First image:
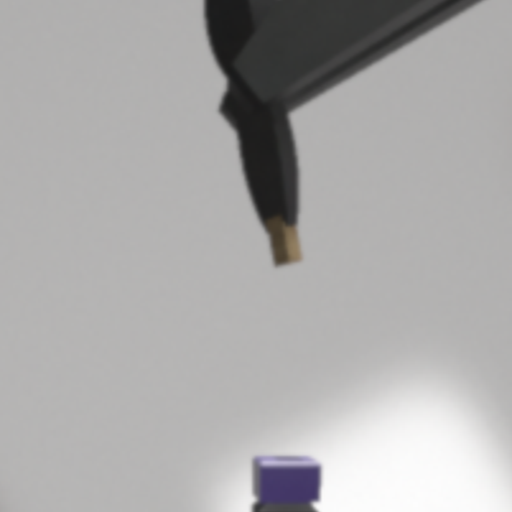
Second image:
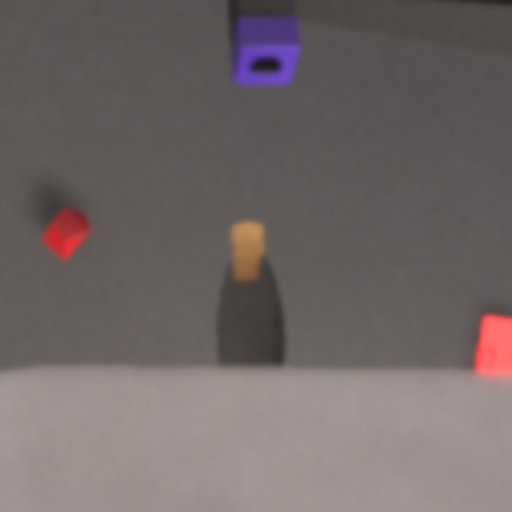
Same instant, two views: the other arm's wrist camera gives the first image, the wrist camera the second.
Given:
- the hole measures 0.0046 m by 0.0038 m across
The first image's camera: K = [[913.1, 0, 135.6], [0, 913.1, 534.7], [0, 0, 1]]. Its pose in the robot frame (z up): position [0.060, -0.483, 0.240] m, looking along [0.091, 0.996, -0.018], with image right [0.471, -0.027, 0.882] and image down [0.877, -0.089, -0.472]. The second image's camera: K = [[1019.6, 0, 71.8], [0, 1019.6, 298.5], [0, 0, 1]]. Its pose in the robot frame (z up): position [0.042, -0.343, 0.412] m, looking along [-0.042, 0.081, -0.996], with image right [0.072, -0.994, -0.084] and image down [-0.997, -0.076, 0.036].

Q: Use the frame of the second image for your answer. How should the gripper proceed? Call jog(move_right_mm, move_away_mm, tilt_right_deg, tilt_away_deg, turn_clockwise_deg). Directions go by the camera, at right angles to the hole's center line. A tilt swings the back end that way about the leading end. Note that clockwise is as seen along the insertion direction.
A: jog(4.1, 1.0, 2, -12, 31)
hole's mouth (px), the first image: (286, 458)
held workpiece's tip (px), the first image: (288, 263)
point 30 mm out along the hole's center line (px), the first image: (292, 234)
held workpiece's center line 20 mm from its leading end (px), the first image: (260, 113)
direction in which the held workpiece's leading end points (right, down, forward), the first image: [0.22, 0.96, 0.17]
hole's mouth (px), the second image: (265, 66)
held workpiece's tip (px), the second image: (247, 226)
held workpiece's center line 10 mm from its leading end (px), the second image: (249, 300)
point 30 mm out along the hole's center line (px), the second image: (281, 249)
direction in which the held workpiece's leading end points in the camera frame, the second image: [0.01, -0.97, 0.23]
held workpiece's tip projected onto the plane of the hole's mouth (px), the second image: (236, 65)
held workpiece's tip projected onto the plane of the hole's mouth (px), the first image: (282, 455)
